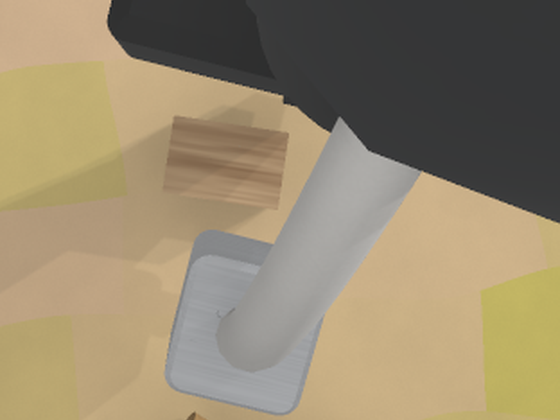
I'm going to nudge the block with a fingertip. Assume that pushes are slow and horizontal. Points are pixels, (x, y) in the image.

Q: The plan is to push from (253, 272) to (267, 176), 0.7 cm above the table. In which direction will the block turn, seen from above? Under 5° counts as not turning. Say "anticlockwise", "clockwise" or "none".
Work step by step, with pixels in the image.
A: In the image, it goes mostly up.
The center of mass is at (225, 162).
The push's line passes right of the center of mass.
Pushing up, right of the center of mass, turns it counterclockwise.
Answer: anticlockwise
